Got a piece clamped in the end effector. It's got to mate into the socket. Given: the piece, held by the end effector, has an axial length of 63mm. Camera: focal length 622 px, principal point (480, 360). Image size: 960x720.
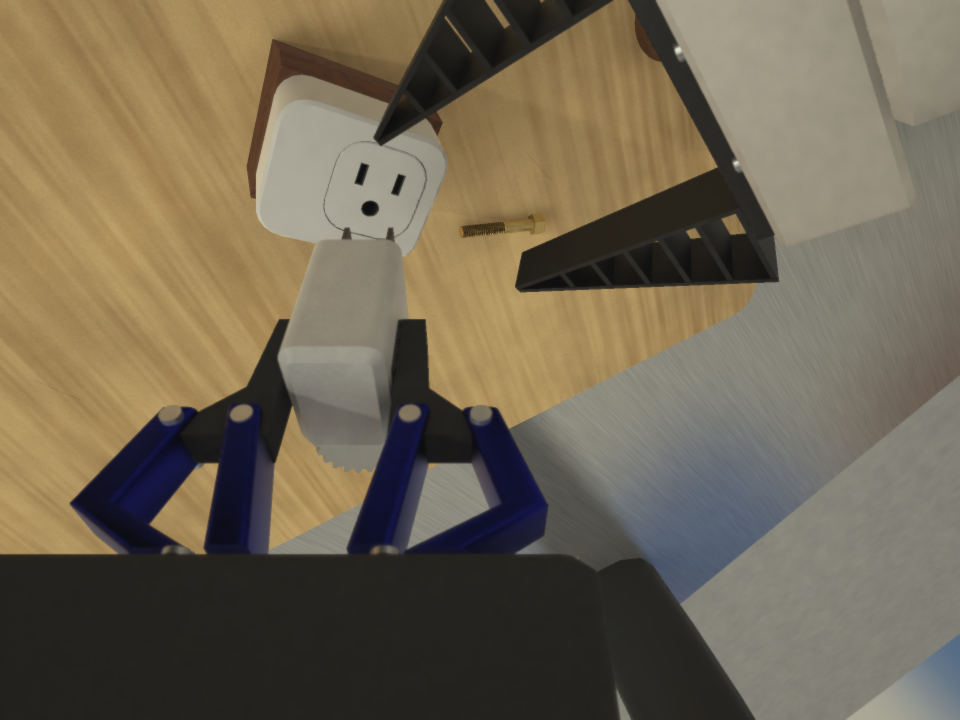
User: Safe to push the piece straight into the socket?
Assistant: No. Swing the piece's tail end 15 degrees right, pivoting on its leading end. Twist it 25 degrees clockwise, as seen from its tail end. Shift the piece 5.7 mm right and 1.8 mm to the near side. Then push it straight in.
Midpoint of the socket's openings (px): (375, 193)
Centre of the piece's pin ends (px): (372, 250)
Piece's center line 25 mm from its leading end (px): (361, 302)
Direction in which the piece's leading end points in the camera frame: [0.00, -0.70, 0.71]
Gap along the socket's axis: 30.1 mm
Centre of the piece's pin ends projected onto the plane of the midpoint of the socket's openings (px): (360, 202)
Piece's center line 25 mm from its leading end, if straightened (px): (384, 299)
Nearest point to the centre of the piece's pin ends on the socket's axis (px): (389, 240)
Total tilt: 15 degrees
